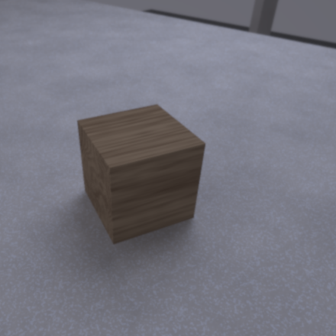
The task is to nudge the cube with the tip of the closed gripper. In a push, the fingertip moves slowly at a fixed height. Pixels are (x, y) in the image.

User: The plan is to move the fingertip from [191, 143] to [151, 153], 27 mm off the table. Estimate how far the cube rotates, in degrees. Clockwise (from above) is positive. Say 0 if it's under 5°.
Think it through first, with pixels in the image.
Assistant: In the image, it goes mostly left.
The center of mass is at [136, 170].
The push's line passes above the center of mass.
Pushing left, above the center of mass, turns it counterclockwise.
Answer: -10
